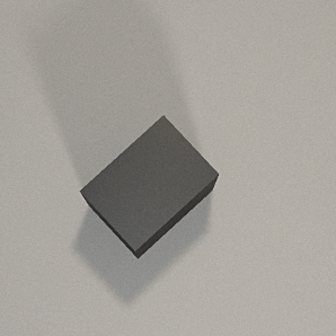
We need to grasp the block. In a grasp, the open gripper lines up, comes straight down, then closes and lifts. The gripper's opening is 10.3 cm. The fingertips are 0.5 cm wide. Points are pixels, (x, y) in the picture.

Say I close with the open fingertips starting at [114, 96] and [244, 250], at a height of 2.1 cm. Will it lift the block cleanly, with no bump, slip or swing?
Yes
